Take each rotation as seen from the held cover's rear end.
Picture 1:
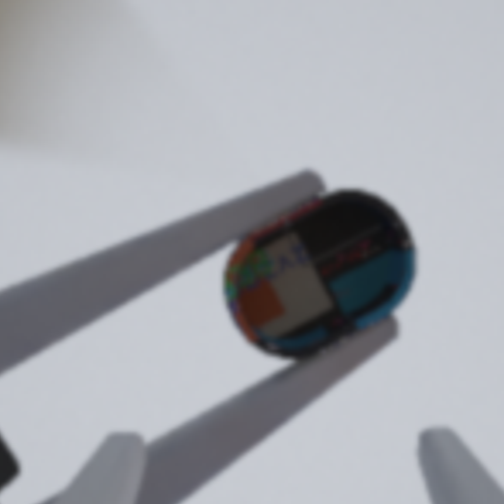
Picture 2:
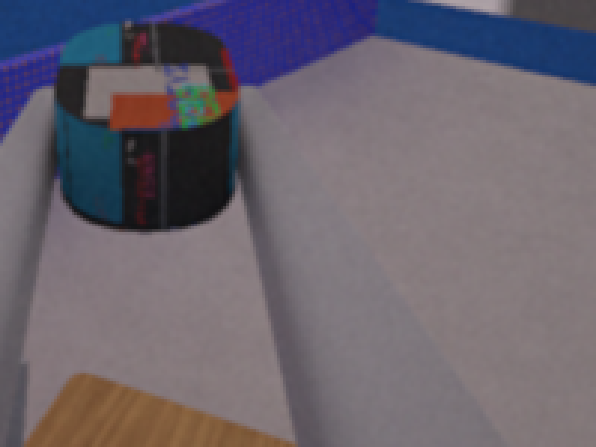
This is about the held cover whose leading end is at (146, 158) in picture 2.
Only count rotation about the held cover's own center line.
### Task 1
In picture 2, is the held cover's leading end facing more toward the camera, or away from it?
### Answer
away
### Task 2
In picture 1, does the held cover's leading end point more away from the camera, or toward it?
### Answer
toward
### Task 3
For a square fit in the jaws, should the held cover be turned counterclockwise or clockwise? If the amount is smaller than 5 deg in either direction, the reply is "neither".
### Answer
neither
